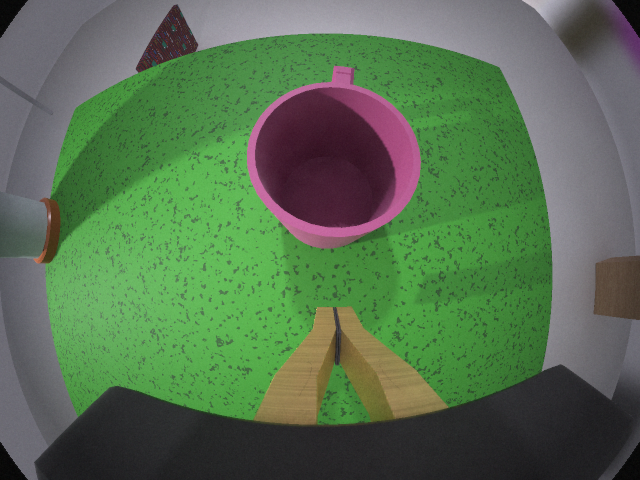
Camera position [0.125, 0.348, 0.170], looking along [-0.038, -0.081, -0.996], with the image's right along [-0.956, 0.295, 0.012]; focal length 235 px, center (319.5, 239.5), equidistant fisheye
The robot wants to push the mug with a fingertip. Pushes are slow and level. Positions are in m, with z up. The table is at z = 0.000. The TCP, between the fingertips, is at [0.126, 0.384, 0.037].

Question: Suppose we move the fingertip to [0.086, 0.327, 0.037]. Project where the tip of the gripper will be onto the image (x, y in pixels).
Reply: [369, 207]

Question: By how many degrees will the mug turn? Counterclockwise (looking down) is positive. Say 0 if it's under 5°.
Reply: 19
